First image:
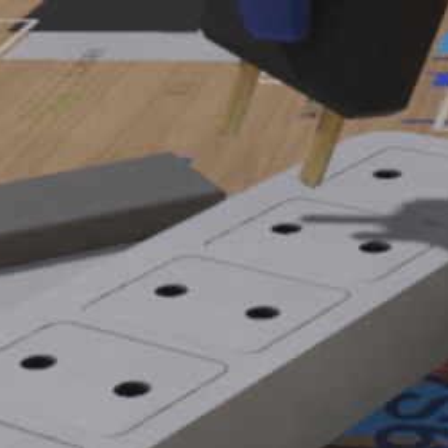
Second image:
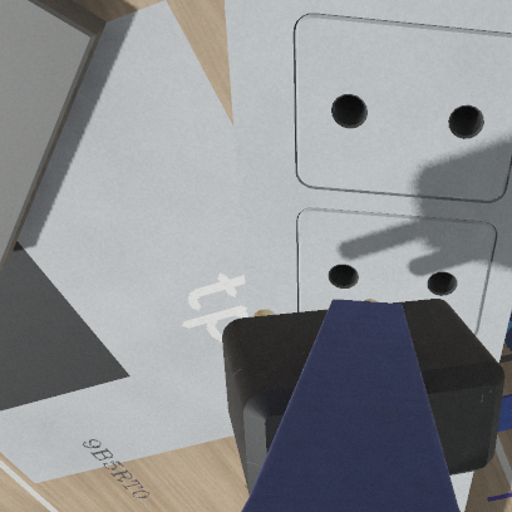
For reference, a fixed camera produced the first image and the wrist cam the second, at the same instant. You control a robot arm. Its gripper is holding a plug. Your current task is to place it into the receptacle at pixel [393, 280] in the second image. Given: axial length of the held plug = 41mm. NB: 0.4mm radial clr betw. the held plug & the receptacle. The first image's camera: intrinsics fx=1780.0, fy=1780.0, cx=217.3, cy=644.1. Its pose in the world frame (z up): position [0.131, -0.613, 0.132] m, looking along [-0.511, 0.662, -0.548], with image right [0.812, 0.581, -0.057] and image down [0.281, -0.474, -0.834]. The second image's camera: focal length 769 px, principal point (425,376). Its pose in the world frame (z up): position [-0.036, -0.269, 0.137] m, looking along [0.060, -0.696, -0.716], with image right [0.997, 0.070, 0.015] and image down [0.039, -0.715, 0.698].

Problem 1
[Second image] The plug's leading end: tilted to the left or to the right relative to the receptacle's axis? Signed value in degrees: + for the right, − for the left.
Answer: -17

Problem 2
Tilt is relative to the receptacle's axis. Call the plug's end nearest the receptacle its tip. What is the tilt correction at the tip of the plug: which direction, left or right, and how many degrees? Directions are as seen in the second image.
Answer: Right, 17°

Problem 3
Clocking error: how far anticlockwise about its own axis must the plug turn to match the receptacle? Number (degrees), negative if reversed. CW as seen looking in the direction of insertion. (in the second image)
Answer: 0

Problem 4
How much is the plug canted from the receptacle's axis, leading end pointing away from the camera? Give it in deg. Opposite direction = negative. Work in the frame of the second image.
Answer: 14

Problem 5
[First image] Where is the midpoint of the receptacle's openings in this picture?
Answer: (330,237)

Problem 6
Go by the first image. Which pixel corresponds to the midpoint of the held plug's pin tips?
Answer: (267,158)

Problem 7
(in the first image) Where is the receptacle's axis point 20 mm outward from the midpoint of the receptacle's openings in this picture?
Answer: (327,125)

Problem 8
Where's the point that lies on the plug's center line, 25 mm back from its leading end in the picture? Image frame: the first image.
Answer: (317,21)

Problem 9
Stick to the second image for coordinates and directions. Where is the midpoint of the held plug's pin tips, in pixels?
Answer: (317,313)

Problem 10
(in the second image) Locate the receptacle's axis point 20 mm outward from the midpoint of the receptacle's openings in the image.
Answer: (391,350)

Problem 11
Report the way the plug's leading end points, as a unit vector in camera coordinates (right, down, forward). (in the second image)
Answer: [-0.34, -0.50, 0.79]

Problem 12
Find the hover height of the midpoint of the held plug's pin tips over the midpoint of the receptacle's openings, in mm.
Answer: 12.0 mm

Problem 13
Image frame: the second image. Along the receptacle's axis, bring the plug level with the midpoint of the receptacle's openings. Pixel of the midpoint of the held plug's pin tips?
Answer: (322,273)

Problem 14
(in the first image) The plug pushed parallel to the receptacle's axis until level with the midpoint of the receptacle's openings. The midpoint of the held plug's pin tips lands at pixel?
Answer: (270,224)

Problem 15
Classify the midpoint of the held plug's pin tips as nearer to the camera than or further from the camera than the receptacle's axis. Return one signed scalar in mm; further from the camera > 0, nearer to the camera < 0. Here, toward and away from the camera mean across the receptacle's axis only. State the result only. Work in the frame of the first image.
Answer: 8.3

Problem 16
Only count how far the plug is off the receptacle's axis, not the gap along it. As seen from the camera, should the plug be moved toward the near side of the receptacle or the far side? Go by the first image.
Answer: near
